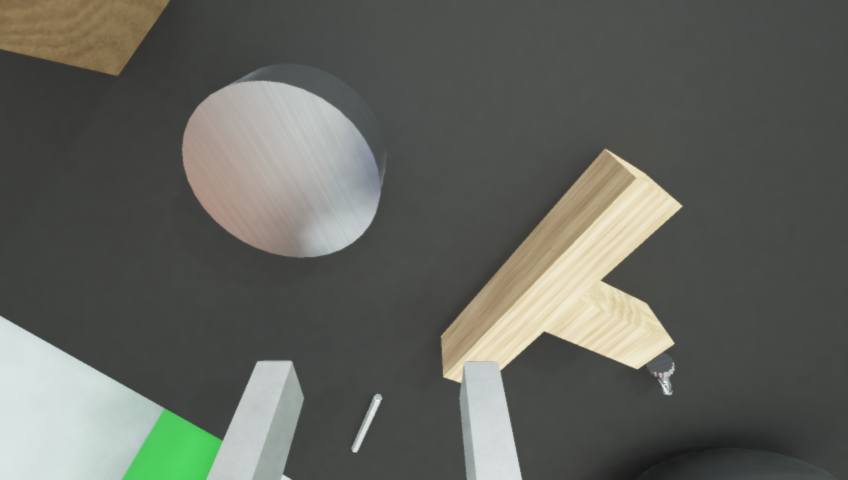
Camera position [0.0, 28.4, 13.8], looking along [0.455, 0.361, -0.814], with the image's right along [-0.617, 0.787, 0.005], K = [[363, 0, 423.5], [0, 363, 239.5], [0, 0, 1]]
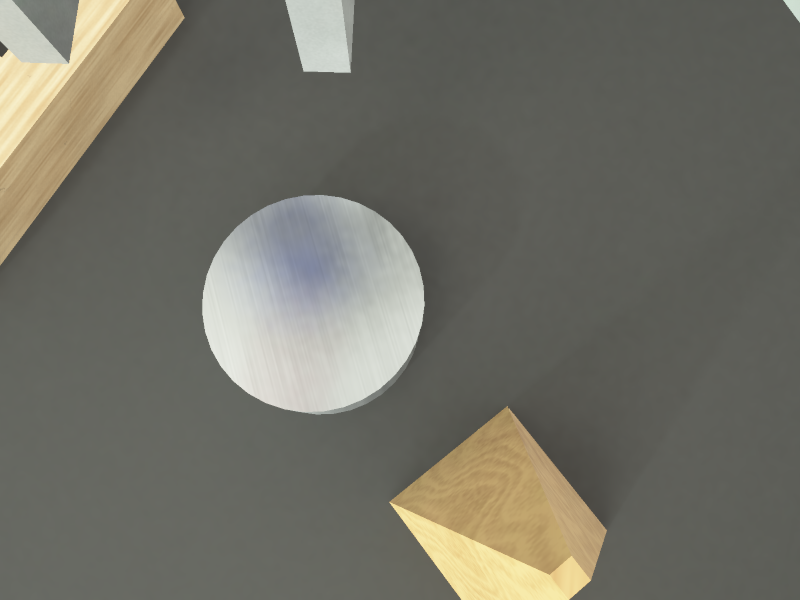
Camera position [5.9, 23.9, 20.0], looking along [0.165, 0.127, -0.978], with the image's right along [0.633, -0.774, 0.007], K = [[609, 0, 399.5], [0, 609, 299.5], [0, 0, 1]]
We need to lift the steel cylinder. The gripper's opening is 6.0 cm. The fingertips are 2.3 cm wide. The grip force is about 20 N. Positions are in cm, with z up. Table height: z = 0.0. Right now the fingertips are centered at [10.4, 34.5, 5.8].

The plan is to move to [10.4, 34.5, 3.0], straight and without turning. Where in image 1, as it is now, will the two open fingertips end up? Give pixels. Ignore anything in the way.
[317, 319] and [455, 319]

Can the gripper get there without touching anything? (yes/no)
yes
